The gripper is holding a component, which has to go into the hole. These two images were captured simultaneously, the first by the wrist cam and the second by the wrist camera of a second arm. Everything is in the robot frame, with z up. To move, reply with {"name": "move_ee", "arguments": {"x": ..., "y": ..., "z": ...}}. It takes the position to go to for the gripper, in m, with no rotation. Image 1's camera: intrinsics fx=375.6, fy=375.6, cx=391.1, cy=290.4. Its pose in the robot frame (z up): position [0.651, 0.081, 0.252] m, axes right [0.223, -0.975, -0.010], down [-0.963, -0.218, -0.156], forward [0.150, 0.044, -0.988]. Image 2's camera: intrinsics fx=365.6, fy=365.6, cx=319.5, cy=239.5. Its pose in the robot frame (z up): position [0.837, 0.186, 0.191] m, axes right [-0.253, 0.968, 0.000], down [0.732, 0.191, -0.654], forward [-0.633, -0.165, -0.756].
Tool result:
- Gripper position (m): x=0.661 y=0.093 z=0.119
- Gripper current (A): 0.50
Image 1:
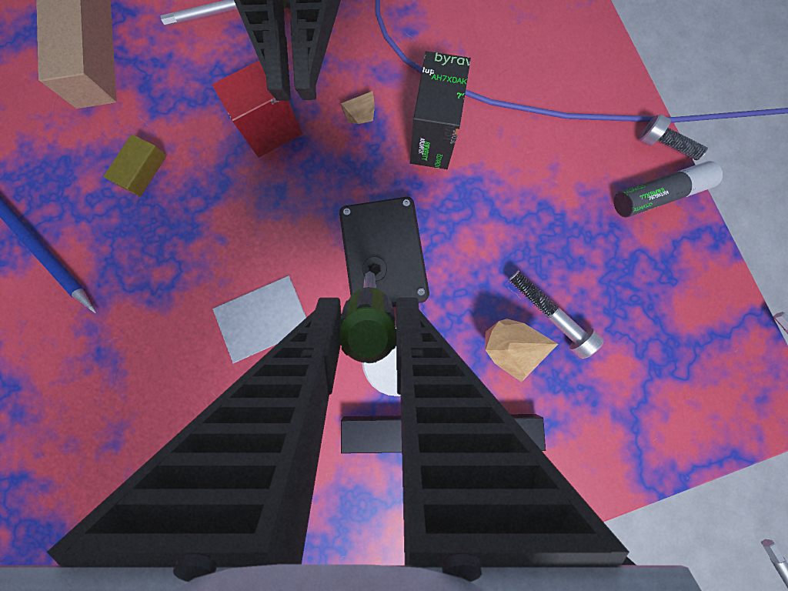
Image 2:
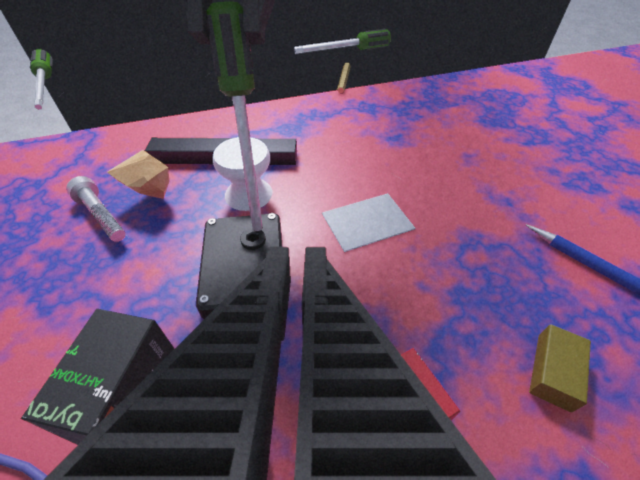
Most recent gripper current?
0.50 A
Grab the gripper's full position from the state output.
x=0.661 y=0.093 z=0.119
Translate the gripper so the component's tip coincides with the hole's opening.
{"name": "move_ee", "arguments": {"x": 0.667, "y": 0.091, "z": 0.118}}
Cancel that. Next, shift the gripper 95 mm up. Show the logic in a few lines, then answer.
Now at x=0.661 y=0.093 z=0.119
Move by x=0.000 y=0.000 z=0.095
x: 0.661 + 0.000 = 0.661
y: 0.093 + 0.000 = 0.093
z: 0.119 + 0.095 = 0.214
So: {"name": "move_ee", "arguments": {"x": 0.661, "y": 0.093, "z": 0.214}}
